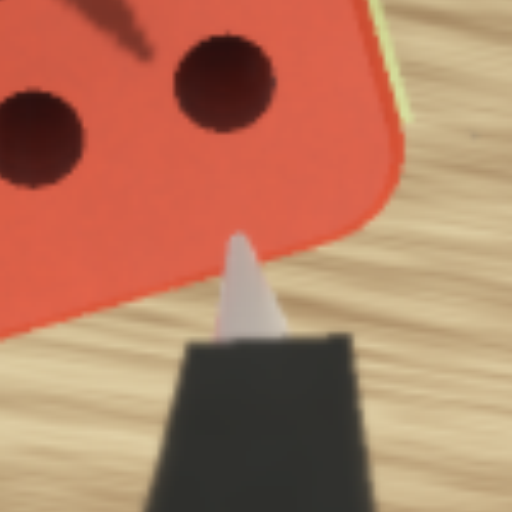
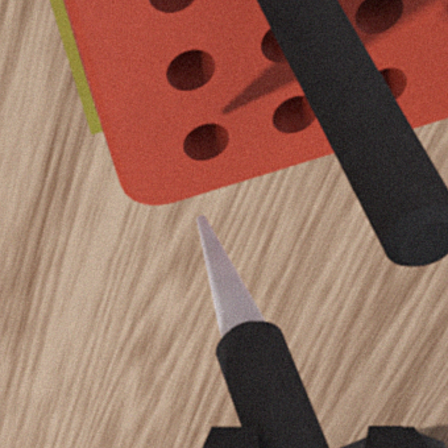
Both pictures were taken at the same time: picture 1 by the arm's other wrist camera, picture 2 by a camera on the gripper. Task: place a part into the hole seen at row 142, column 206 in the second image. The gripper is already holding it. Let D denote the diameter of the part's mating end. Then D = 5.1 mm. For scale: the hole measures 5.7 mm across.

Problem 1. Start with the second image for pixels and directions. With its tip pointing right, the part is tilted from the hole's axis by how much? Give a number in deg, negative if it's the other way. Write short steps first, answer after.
Tip at x=201, y=218
30 mm back along its center line: x=281, y=428
If it were straight, that would be at x=281, y=429
The difference has a component of 0.8 px right
At about 10.48 px/mm, that's 0.8 / 10.48 = 0.1 mm
Its back end leans asin(0.1 / 30) = 0° that way
So: 0
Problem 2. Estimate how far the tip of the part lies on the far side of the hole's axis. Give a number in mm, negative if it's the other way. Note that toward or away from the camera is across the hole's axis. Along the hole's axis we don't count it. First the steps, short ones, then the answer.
The second image: tip at x=201, y=218, hole at x=206, y=142
The first image: tip at x=238, y=243, hole at x=224, y=83
Let g be the gap along the axis, d the offset away from the second image's camera, and s the offset to the right in the second image
s ≈ -3.7 mm
In the second image it looks 7.6 mm out along the axis: 0.68 g + 0.73 d + 0.01 s = 7.6
In the first image it looks -0.6 mm across the axis (right is positive): 0.98 d - 0.22 s = -0.6
Solving: g = 12.8 mm, d = -1.4 mm
So: -1.4
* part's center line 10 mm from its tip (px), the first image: x=250, y=329
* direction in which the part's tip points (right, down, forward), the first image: [-0.08, -0.15, 0.99]
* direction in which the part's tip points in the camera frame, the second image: [-0.23, -0.70, 0.67]
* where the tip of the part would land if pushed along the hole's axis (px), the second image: x=173, y=145
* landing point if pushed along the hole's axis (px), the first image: x=224, y=152
